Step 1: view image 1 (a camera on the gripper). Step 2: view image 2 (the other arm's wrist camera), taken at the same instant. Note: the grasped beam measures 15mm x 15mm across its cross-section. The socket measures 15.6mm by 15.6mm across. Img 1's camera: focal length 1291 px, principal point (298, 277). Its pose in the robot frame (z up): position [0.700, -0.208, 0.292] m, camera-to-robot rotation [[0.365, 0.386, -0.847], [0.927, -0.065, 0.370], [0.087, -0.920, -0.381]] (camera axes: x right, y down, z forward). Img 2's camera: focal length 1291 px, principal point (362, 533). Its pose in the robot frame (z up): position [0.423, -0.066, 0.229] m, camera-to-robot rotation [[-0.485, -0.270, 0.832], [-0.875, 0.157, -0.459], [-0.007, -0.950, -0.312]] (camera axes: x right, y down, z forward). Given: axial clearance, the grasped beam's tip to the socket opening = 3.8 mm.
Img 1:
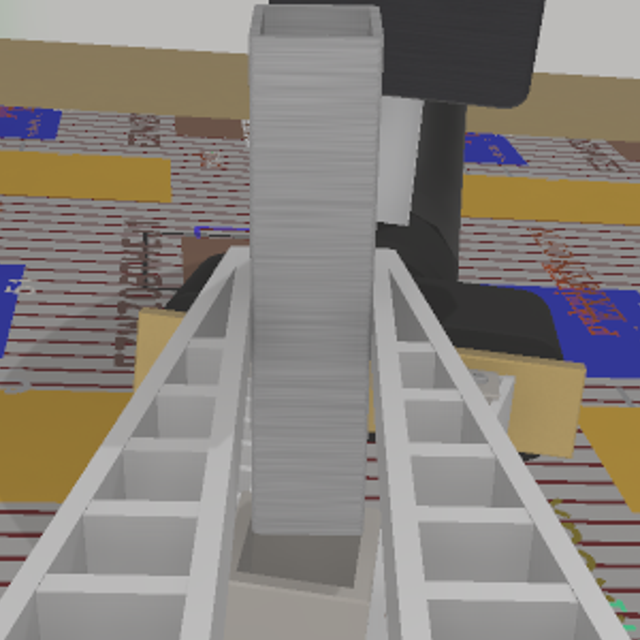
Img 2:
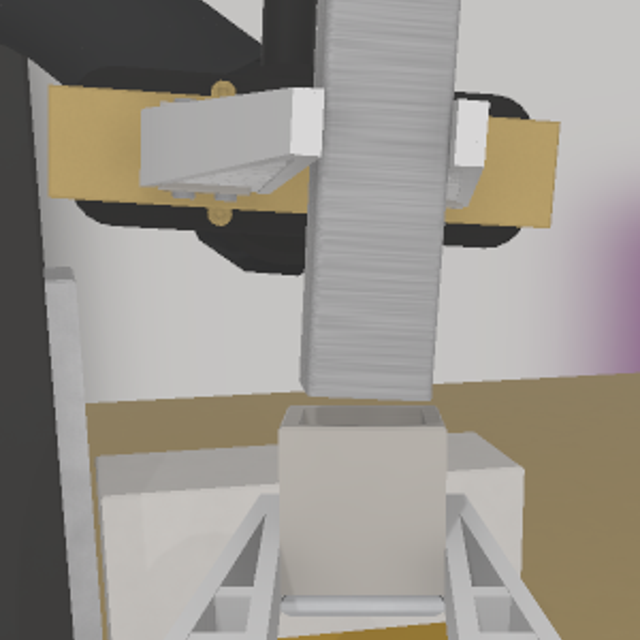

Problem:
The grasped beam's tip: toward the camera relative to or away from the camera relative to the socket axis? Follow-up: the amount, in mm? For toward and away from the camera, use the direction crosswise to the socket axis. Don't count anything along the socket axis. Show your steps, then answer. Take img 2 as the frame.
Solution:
Img 2: tip at (363, 390), socket at (362, 415)
Img 1: tip at (308, 501), socket at (302, 542)
Let g be the gap along the axis, d the offset away from img 2's camera, and s the offset to the right in img 2
s ≈ 0.0 mm
In img 2 it looks 3.1 mm out along the axis: 0.99 g + 0.14 d = 3.1
In img 1 it looks 5.6 mm out along the axis: 0.78 g - 0.62 d + 0.05 s = 5.6
Solving: g = 3.7 mm, d = -4.3 mm
Final answer: Toward, 4.3 mm
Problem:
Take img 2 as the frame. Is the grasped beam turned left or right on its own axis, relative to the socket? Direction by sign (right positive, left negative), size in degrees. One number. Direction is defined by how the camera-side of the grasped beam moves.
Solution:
+7
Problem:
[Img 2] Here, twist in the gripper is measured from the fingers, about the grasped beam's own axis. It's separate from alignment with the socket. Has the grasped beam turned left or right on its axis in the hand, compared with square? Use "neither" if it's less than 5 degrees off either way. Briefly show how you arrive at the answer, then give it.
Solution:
Across its tip, its midline runs from (302, 387) to (422, 392)
Square in the fingers, that would run from (302, 387) to (422, 392)
So it's rolled about 0°
Final answer: neither
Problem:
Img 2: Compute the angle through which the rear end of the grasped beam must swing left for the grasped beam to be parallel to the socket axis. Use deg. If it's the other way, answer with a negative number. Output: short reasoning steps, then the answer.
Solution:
Tip at (363, 390)
30 mm back along its center line: (378, 138)
If it were straight, that would be at (363, 137)
The difference has a component of 15.4 px right
At about 8.43 px/mm, that's 15.4 / 8.43 = 1.8 mm
Its rear end leans asin(1.8 / 30) = 3° that way, so its tip points left
Final answer: +3
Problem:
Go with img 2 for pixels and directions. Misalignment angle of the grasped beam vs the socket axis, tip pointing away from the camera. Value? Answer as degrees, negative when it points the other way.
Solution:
+1
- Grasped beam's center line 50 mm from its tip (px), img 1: (314, 162)
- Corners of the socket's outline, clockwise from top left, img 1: (255, 500), (364, 515), (353, 588), (236, 571)
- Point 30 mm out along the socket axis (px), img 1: (319, 354)
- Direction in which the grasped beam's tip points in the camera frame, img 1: [-0.01, 0.90, 0.44]
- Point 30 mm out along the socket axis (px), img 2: (362, 172)
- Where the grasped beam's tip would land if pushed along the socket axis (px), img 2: (363, 420)
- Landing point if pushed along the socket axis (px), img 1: (306, 523)
